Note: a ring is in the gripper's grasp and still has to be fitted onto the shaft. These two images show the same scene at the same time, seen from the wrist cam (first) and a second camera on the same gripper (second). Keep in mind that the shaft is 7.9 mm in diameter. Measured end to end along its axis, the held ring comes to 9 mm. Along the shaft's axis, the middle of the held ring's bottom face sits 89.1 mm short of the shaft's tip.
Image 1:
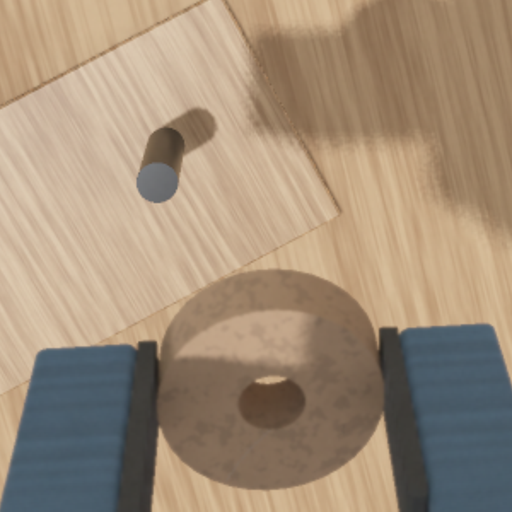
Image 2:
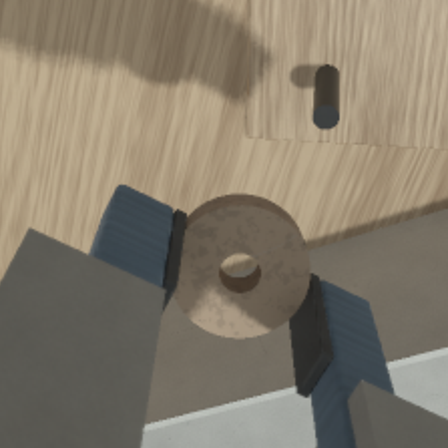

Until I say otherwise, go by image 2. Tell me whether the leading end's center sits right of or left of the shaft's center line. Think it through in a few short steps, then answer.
Leading end at (238, 258), shaft at (325, 117)
Gap along the axis ≈ 89.1 mm
Pushed straight on, it lands at (267, 85)
Its miss has a component of 61.5 px left
Scale that way ≈ 3.46 px/mm
Offset = 61.5 / 3.46 = 17.8 mm
Answer: left
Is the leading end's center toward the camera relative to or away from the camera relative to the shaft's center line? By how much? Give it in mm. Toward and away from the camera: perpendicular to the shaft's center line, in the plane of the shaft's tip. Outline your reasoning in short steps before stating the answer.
Image 2: leading end at (238, 258), shaft at (325, 117)
Image 1: leading end at (269, 357), shaft at (157, 182)
Let g be the gap along the axis, d the offset away from image 2's camera, and s the offset to the right in image 2
s ≈ -17.7 mm
In image 2 it looks 29.4 mm out along the axis: 0.43 g + 0.9 d + 0.07 s = 29.4
In image 1 it looks 19.2 mm out along the axis: 0.27 g - 0.75 d + 0.61 s = 19.2
Solving: g = 88.4 mm, d = -8.2 mm
Answer: toward, 8.2 mm
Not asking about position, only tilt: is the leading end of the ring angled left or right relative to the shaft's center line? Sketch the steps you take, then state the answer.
Leading end at (238, 258)
10 mm back along its center line: (240, 275)
If it were straight, that would be at (234, 286)
The difference has a component of 5.3 px right
At about 5.02 px/mm, that's 5.3 / 5.02 = 1.1 mm
Its tail end leans asin(1.1 / 10) = 6° that way, so its leading end points left
Answer: left
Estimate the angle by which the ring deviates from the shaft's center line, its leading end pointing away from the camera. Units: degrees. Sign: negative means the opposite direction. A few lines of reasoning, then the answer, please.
If it were straight, the ring would be seen about 35° from end-on
It's seen about 19° from end-on
Its tail end leans 35 - 19 = 16° toward the camera, so its leading end points away from the camera
Answer: 16
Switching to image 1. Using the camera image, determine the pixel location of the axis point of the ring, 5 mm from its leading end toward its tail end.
(270, 382)
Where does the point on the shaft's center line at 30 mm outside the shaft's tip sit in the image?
(146, 229)
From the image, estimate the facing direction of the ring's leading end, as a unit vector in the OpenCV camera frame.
[-0.13, -0.43, 0.90]
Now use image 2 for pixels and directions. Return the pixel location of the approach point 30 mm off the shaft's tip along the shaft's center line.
(324, 166)
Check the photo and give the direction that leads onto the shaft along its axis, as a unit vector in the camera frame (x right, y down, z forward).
[0.10, -0.57, 0.81]
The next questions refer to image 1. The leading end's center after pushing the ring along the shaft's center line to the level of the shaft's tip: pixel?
(261, 180)
